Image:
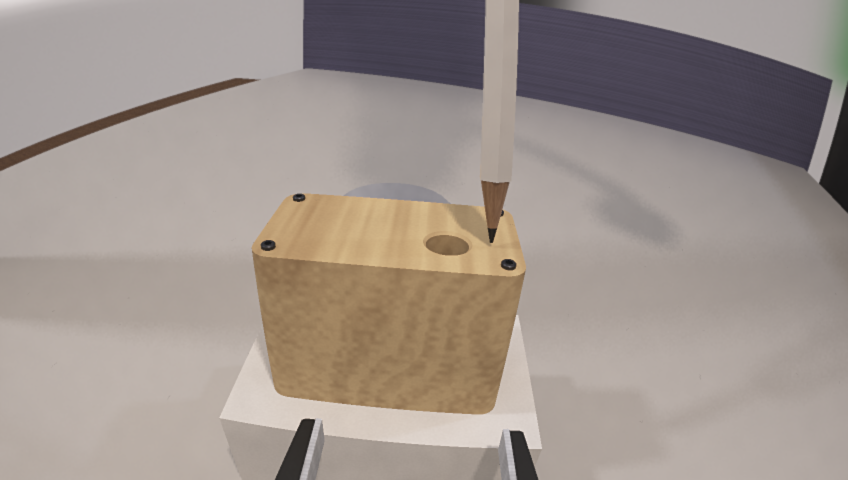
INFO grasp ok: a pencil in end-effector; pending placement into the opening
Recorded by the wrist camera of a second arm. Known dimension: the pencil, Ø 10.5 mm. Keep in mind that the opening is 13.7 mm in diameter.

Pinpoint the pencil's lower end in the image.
[491, 242]
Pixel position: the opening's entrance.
[447, 242]
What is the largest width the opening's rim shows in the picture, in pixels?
43
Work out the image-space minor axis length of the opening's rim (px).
21
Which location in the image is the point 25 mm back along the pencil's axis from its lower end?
[496, 163]
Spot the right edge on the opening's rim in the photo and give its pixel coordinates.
[469, 245]
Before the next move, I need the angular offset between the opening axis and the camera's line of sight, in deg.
61
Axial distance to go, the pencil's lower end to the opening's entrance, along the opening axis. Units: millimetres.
1.6 mm
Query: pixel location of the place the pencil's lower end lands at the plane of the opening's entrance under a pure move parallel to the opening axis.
[490, 247]
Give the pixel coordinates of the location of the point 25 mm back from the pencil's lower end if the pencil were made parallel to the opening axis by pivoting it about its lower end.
[502, 167]
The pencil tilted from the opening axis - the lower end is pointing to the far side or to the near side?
Near side
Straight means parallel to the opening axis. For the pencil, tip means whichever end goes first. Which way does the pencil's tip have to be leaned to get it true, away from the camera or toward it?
Away
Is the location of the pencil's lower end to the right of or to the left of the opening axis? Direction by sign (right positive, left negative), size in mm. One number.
13.5
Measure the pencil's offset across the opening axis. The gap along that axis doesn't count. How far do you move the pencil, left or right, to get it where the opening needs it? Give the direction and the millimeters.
13.5 mm left
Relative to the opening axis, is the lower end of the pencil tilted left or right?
Right
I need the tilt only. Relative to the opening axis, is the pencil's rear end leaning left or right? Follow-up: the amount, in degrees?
4° left
